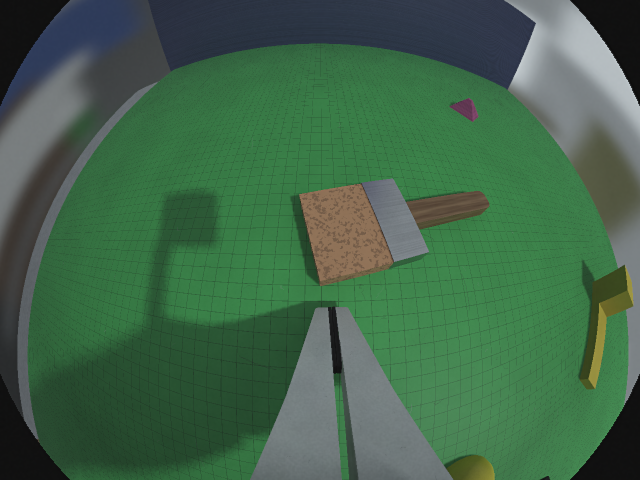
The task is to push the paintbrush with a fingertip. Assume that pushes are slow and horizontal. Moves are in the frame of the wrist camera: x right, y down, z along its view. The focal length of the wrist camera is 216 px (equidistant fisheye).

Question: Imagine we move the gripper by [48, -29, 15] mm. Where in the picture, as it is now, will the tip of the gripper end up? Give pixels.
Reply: [405, 255]

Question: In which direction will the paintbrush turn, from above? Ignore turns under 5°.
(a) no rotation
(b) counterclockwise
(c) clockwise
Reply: a
